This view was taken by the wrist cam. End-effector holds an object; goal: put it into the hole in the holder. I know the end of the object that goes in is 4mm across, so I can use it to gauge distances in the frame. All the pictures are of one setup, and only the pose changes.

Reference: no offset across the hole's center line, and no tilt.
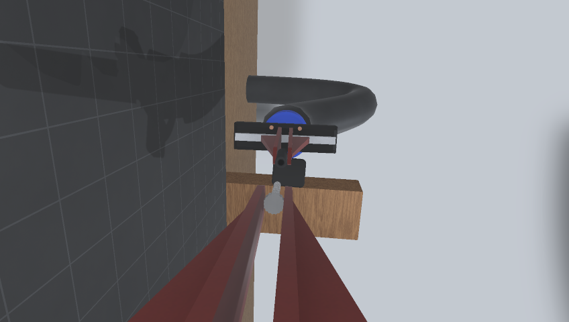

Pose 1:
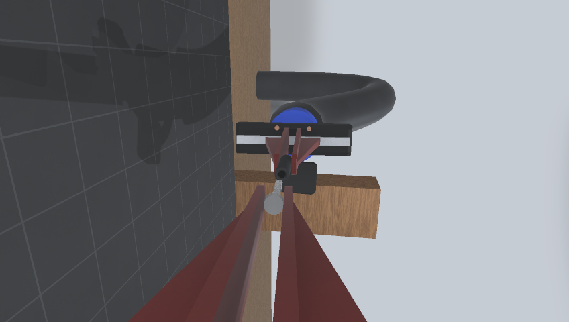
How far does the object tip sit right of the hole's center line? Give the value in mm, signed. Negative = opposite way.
-0.2

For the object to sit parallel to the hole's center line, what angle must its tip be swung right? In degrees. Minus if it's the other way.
1

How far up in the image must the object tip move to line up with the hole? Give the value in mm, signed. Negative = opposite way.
0.1
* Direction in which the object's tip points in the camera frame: [0.06, -0.23, 0.97]

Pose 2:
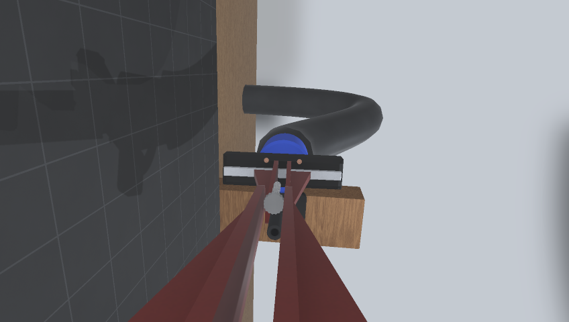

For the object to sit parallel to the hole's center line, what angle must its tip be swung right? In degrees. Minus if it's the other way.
0

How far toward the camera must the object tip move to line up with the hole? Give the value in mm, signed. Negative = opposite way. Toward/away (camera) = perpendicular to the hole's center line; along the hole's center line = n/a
-28.2
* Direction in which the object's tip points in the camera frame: [0.02, -0.19, 0.98]

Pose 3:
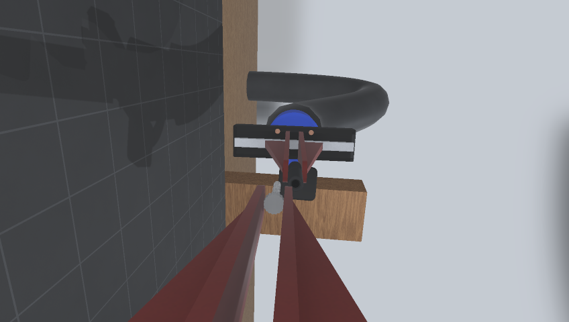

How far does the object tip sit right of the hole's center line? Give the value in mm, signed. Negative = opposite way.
-10.0

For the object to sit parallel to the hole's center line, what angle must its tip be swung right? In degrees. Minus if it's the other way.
0

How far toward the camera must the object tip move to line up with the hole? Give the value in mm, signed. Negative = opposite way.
0.7
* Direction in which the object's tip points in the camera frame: [0.02, -0.20, 0.98]

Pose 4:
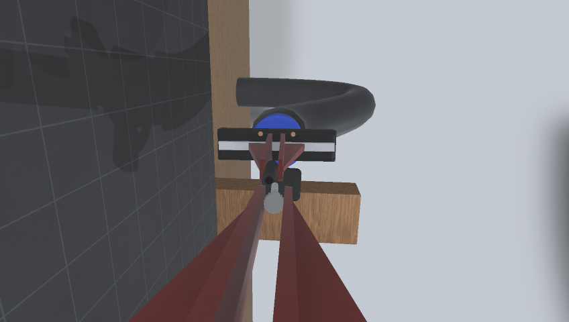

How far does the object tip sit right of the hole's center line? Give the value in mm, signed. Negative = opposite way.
3.8

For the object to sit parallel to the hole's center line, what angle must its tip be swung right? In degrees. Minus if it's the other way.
1

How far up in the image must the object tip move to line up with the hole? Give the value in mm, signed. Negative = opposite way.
0.4
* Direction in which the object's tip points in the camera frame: [-0.02, -0.17, 0.99]

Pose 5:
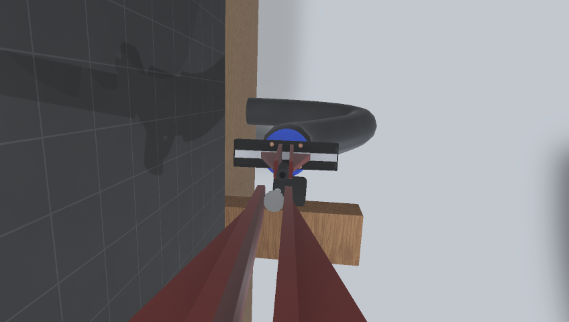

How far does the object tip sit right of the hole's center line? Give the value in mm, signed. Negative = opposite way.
-1.2

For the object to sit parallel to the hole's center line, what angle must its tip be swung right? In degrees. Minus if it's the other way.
0

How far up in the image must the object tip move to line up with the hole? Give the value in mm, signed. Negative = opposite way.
0.7
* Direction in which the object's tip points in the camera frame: [0.03, -0.04, 1.00]

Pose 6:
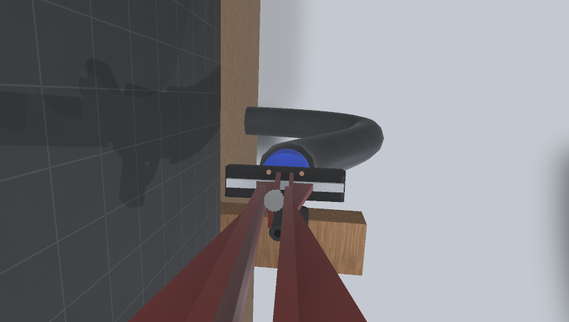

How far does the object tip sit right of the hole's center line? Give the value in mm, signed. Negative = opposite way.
-3.9

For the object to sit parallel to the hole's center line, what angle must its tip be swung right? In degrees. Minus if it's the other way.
-1

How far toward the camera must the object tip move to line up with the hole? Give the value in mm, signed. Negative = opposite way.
-23.0
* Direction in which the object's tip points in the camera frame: [0.03, -0.01, 1.00]

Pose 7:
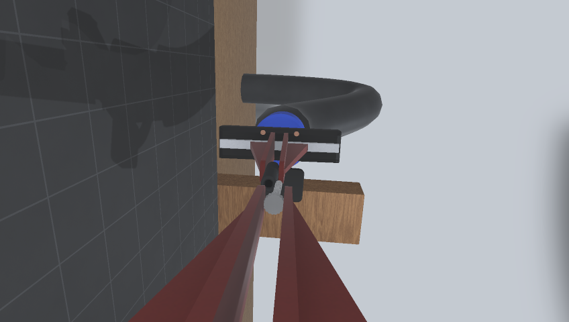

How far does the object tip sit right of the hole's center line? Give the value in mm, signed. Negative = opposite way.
5.5

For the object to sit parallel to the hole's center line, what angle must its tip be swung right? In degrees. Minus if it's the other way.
-1

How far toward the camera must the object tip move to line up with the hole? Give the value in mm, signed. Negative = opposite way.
-1.5
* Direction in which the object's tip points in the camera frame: [0.05, -0.22, 0.98]
